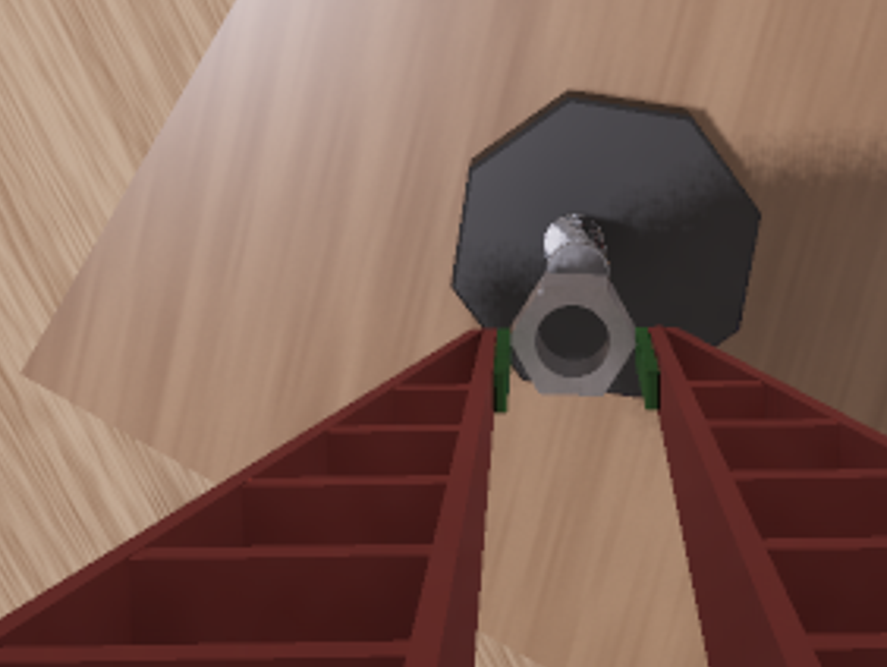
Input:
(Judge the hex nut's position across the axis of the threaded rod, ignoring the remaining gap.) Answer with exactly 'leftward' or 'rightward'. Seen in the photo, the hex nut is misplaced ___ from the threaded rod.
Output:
leftward
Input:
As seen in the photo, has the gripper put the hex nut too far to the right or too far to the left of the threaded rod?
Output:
It has put it too far to the left.
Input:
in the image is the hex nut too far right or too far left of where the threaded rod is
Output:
too far left
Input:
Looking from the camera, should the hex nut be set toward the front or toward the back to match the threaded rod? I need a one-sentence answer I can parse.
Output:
It should be set toward the front.
